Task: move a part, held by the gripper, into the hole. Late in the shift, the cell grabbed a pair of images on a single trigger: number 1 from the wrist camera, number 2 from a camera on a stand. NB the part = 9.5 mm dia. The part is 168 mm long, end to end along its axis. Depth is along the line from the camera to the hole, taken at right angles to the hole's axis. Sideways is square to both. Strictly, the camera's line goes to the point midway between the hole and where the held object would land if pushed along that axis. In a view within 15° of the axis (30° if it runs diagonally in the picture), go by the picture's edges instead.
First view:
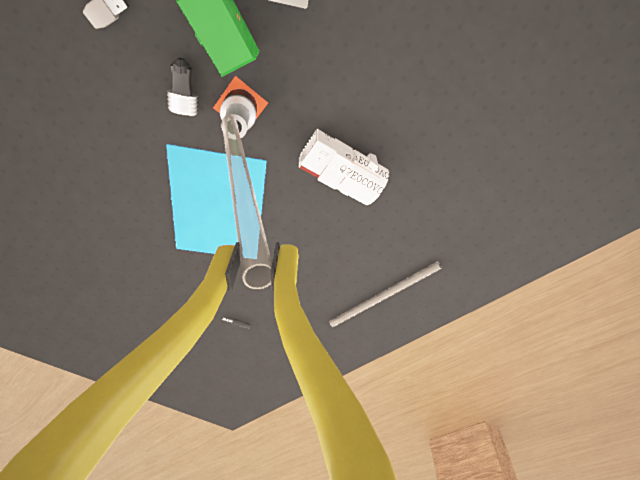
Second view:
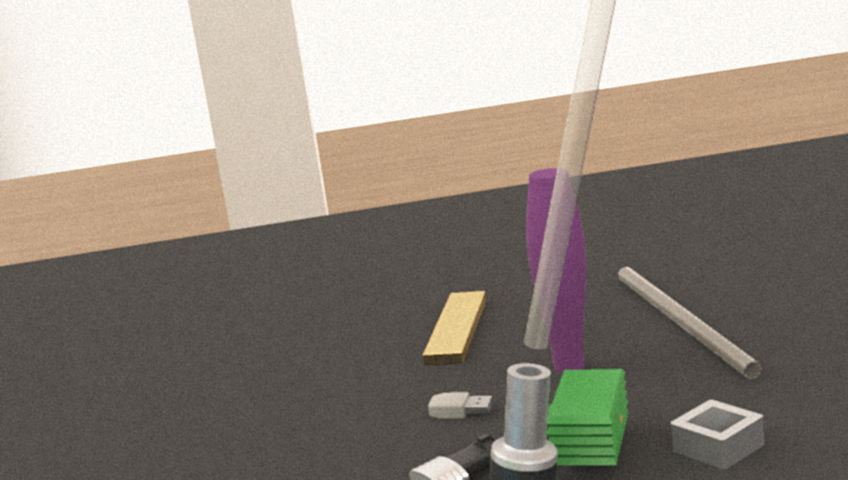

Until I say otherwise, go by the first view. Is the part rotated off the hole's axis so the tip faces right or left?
left

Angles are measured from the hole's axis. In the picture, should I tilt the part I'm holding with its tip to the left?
No

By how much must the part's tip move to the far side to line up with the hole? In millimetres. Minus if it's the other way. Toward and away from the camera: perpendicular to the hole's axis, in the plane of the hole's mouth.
5

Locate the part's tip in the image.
(229, 122)

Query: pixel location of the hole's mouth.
(234, 127)

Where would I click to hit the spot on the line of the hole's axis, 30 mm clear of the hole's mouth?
(230, 140)

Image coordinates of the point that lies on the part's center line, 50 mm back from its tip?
(233, 146)

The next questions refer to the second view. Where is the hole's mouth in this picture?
(529, 371)

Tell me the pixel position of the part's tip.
(535, 344)

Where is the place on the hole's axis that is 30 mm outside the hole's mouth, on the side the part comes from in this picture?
(533, 301)

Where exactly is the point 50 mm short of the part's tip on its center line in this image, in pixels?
(557, 231)

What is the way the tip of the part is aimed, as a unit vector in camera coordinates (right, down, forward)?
[-0.14, 0.92, 0.36]

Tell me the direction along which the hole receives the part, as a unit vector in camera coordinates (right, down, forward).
[-0.03, 0.96, 0.27]

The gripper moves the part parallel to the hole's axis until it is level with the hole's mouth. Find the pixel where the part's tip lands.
(534, 366)

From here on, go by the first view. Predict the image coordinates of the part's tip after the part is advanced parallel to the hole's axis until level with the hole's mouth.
(230, 118)

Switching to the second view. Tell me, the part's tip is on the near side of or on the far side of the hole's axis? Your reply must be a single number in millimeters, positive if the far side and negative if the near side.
6

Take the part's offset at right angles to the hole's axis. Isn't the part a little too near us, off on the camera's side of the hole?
No
